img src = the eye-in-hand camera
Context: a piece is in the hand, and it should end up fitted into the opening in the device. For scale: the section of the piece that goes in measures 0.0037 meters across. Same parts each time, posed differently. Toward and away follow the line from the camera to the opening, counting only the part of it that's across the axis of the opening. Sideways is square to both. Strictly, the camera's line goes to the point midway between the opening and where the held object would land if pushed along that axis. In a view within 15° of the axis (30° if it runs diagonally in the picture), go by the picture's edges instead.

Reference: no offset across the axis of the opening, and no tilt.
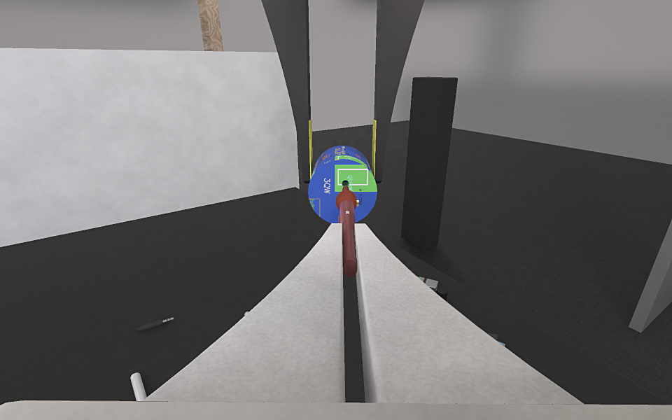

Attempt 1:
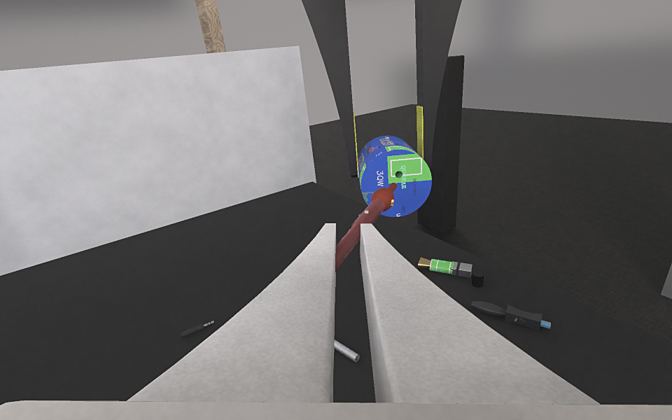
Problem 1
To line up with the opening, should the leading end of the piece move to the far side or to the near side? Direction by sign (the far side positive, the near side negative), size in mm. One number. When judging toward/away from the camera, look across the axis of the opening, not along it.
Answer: -0.1

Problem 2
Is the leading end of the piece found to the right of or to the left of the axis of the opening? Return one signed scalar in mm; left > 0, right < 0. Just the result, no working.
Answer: +5.3

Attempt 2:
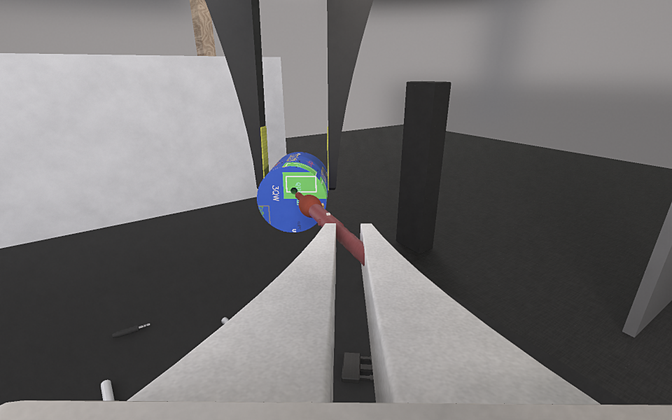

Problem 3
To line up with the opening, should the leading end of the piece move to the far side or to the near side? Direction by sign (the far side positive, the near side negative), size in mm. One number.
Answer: +2.3

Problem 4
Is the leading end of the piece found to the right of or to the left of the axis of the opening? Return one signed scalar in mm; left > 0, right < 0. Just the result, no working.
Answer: -3.0
